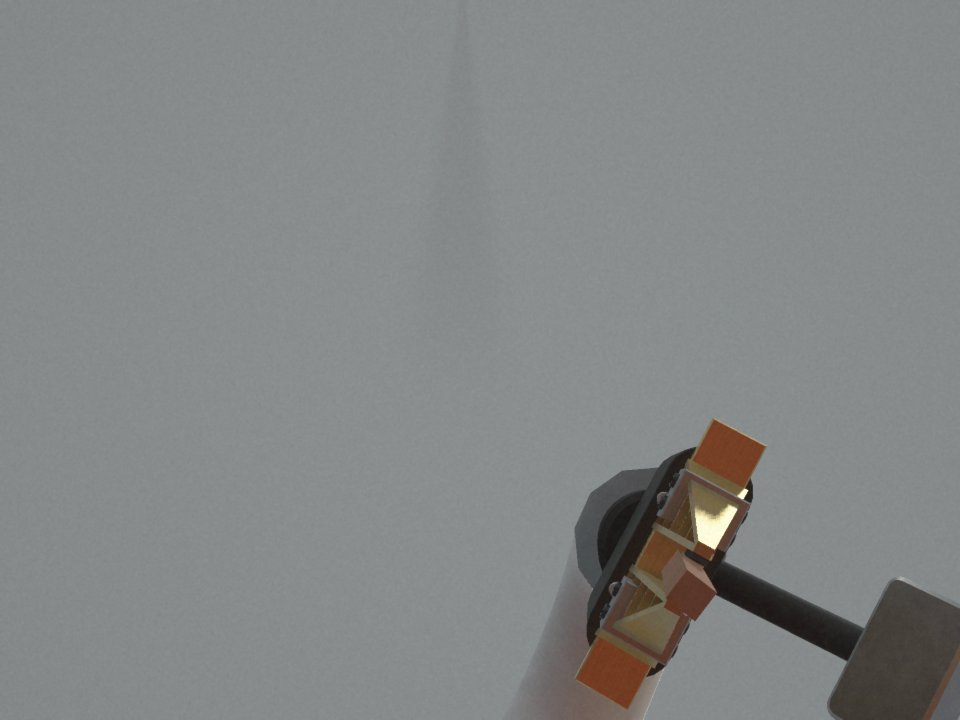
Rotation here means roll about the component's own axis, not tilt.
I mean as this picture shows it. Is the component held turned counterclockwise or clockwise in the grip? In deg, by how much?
9° clockwise
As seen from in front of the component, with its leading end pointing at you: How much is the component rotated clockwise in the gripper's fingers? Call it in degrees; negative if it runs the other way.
9
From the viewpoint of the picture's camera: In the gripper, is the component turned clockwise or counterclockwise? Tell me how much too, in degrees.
9° clockwise
